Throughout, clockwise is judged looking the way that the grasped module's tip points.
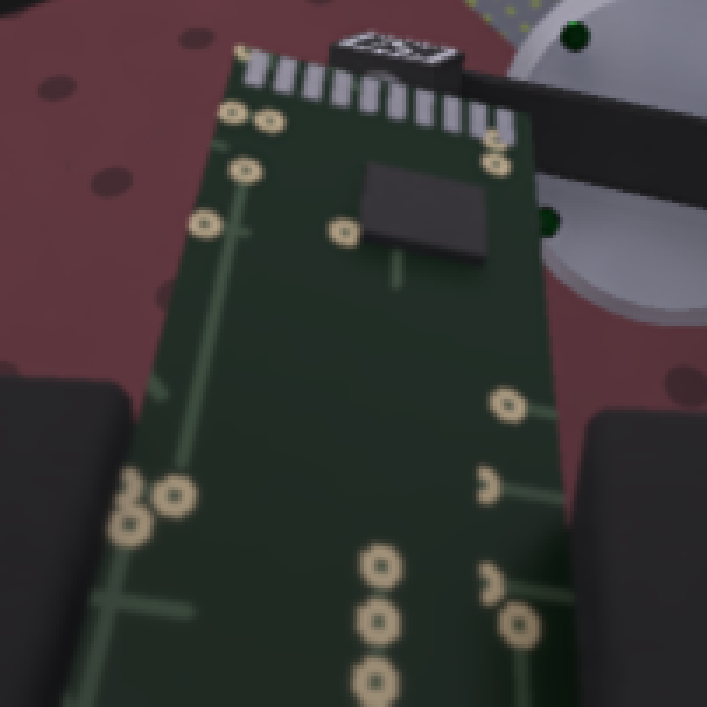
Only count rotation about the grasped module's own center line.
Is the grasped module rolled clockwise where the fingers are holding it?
Yes
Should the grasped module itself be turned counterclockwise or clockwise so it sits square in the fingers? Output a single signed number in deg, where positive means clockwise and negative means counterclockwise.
-14
